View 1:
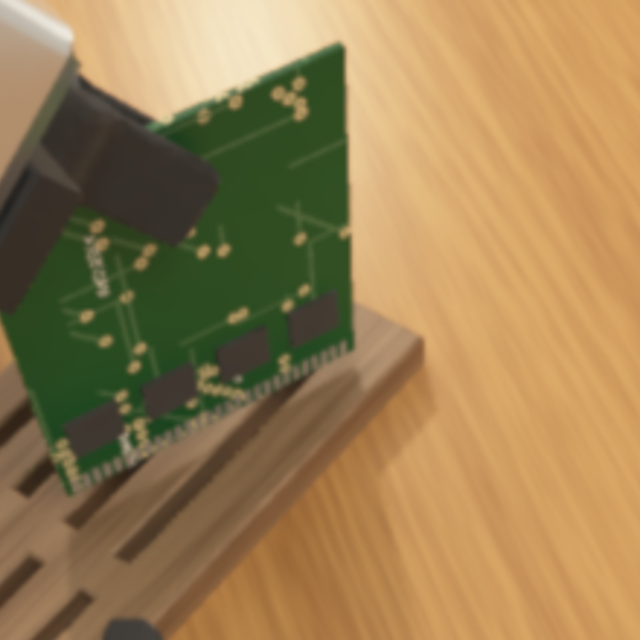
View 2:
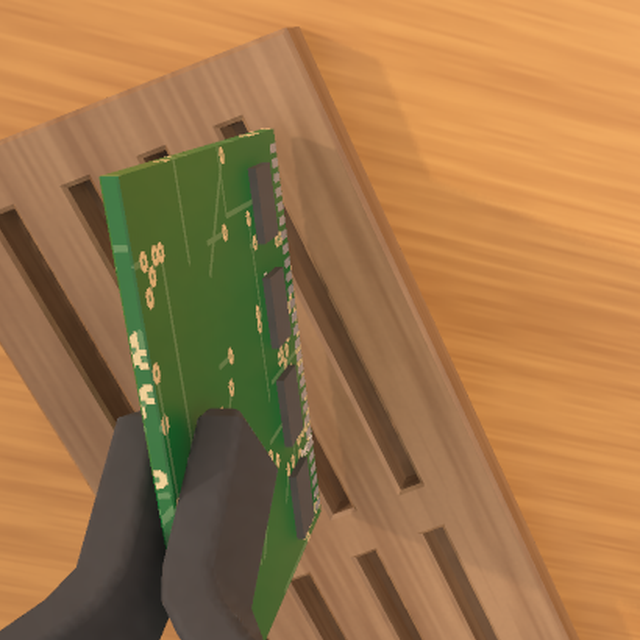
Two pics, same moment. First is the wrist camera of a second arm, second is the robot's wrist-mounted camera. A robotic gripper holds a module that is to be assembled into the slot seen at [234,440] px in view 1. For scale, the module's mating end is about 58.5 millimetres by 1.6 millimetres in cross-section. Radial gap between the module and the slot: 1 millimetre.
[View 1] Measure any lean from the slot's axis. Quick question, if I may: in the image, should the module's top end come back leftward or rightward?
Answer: It should come back 2.6° leftward.
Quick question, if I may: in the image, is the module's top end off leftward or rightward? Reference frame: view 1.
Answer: It is off 2.6° rightward.
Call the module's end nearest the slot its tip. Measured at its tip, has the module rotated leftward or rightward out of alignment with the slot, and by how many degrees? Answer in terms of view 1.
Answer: Leftward, 2.6°
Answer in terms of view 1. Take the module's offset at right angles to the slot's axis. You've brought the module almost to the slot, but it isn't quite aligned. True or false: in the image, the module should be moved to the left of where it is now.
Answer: False
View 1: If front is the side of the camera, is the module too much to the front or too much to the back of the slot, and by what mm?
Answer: Too much to the back, 3.7 mm.
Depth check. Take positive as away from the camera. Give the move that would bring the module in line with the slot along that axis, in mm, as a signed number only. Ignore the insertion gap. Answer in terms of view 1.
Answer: -3.7
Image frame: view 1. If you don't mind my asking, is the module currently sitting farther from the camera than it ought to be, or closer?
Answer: farther
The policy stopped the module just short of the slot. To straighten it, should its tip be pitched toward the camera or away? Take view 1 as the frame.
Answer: Its tip should be pitched toward the camera.
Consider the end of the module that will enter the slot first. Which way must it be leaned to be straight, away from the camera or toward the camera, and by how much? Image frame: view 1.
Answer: Toward the camera, 3.1°
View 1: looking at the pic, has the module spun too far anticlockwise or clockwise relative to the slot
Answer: clockwise
